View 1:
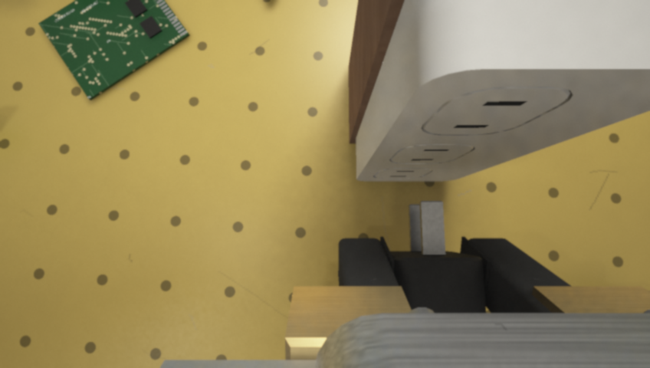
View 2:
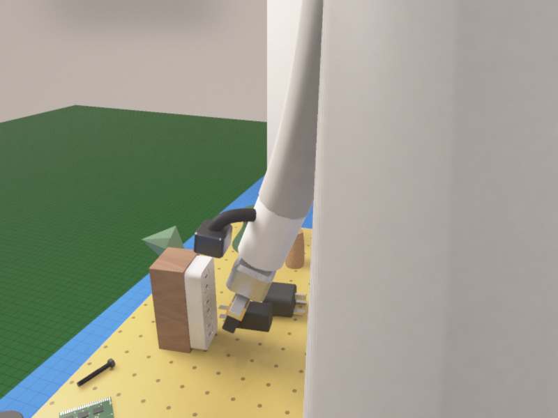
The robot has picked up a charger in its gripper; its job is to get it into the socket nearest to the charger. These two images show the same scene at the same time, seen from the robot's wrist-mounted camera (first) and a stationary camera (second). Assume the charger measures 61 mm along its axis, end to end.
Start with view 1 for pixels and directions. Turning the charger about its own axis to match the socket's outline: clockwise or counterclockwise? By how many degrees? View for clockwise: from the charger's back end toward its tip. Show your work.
Across its tip, its midline runs from (414, 202) to (434, 202)
Matched to the socket, that would run from (414, 202) to (434, 202)
So it's rolled about 0°
Answer: 0°
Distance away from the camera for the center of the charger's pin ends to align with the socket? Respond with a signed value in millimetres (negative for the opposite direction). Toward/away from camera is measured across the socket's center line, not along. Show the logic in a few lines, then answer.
View 1: tip at (424, 202), socket at (428, 155)
View 2: tip at (219, 311), socket at (208, 306)
Let g be the gap along the axis, d the offset away from view 1's camera, and s the offset to the right in view 1
s ≈ -1.9 mm
In view 1 it looks 14.6 mm out along the axis: 0.98 g + 0.21 d = 14.6
In view 2 it looks 4.5 mm across the axis (down is positive): 0.56 d - 0.83 s = 4.5
Solving: g = 13.8 mm, d = 5.2 mm
Answer: -5.2
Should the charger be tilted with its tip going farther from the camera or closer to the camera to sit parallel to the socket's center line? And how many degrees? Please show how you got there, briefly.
If it were straight, the charger would be seen about 86° from end-on
It's seen about 86° from end-on
Its back end leans 86 - 86 = 0°
Answer: 0°
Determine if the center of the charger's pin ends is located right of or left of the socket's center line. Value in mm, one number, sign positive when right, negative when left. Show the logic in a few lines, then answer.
Tip at (424, 202), socket at (428, 155)
Gap along the axis ≈ 13.8 mm
Pushed straight in, it lands at (422, 159)
Its miss has a component of 6.4 px left
Scale that way ≈ 3.41 px/mm
Offset = 6.4 / 3.41 = 1.9 mm
Answer: -1.9
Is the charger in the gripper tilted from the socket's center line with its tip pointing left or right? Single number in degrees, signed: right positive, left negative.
0
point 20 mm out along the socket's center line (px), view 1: (431, 222)
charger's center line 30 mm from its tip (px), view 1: (428, 303)
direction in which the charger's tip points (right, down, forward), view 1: [0.00, -0.99, 0.14]
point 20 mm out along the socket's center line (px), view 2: (224, 308)
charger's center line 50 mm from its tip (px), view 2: (261, 316)
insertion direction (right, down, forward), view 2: [-0.98, -0.09, 0.17]
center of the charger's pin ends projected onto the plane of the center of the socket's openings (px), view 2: (208, 310)
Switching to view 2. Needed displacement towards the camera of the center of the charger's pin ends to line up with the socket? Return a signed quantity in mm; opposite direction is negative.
+3.3
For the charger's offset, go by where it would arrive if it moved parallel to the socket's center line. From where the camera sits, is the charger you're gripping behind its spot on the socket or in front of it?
Behind
